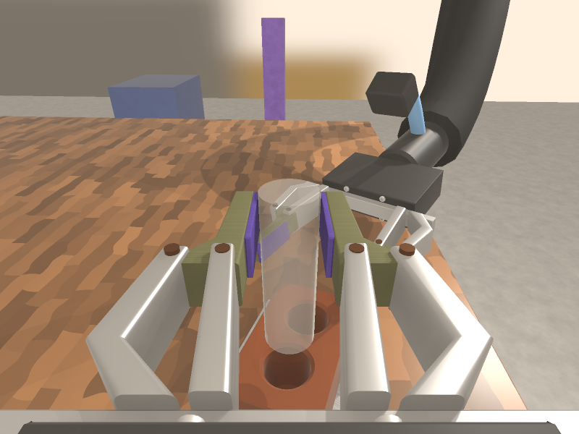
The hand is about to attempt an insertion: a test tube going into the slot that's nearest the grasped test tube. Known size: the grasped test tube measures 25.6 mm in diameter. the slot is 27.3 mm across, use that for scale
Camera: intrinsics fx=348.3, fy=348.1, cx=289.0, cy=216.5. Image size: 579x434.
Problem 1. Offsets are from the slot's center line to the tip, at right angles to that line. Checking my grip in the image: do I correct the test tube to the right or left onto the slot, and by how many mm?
Left, 1.4 mm
